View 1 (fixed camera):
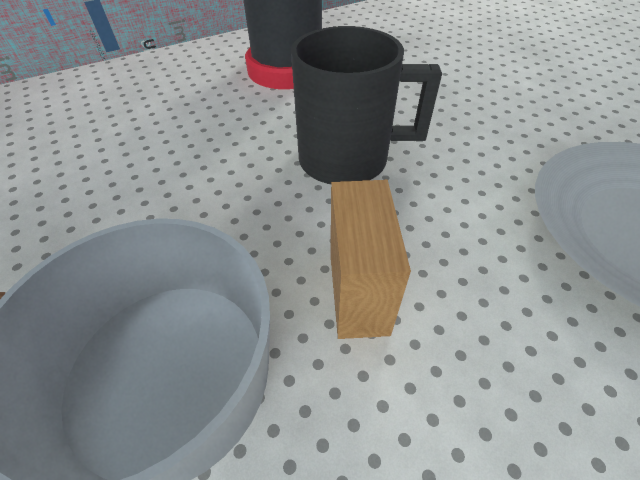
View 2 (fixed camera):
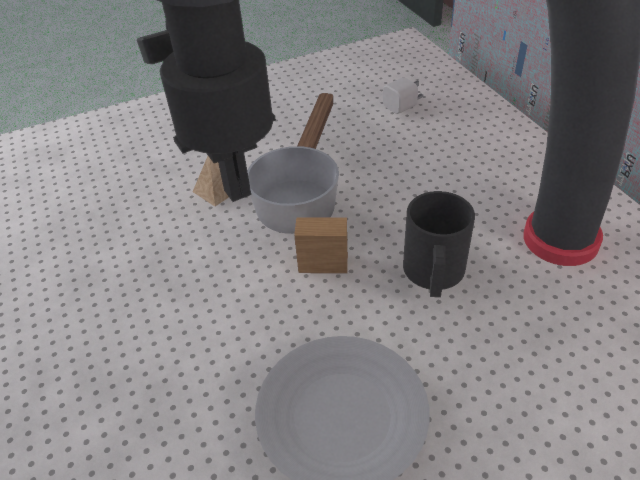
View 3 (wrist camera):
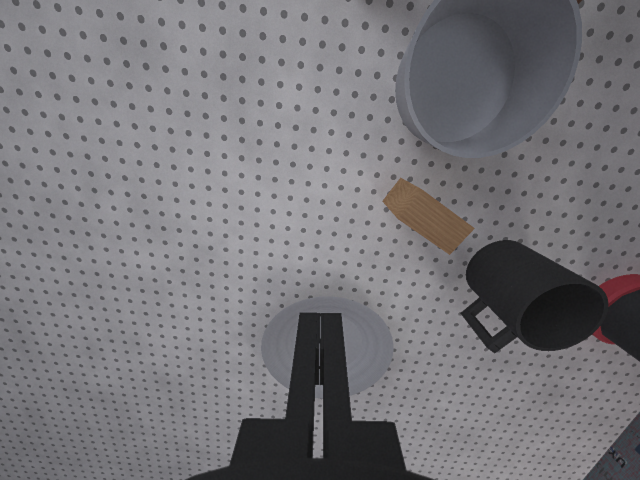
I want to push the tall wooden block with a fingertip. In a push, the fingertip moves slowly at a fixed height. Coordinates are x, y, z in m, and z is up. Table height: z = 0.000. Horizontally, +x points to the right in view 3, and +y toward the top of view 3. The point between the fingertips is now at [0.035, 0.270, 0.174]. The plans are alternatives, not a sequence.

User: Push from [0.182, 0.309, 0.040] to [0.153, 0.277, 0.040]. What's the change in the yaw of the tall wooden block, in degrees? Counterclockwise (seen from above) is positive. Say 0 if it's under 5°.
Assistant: -33

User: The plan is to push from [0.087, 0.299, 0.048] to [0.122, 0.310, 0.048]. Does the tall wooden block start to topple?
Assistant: No.

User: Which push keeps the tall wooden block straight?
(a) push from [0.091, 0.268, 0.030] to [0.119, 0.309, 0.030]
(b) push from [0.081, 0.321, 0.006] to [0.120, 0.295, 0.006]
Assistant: (b)

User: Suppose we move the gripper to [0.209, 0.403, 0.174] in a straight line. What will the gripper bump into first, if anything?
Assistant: Nothing

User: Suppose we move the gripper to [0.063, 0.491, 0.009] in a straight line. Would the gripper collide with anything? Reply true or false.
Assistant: true
